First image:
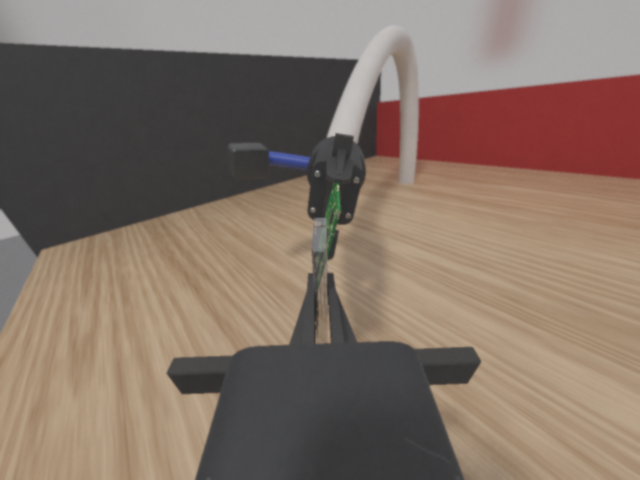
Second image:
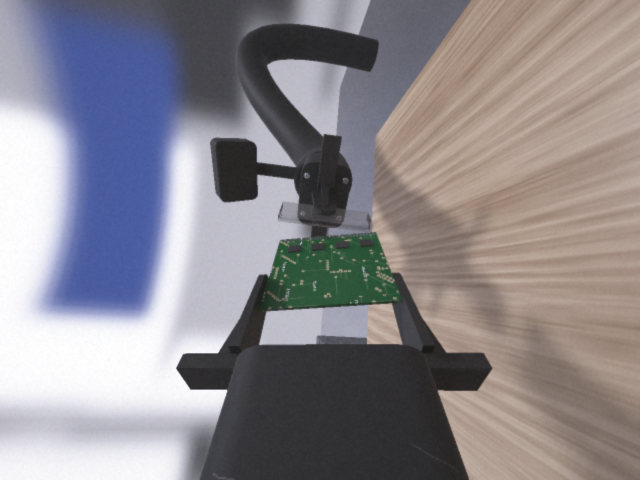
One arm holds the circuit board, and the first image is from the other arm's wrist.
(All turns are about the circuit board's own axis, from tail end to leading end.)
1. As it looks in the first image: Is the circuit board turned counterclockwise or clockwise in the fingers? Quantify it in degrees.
3.9° clockwise

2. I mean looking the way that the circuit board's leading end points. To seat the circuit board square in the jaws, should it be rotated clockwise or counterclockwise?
Clockwise

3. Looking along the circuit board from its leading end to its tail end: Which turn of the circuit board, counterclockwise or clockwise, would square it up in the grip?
Counterclockwise

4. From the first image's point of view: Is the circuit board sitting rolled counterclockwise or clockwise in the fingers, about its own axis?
Clockwise
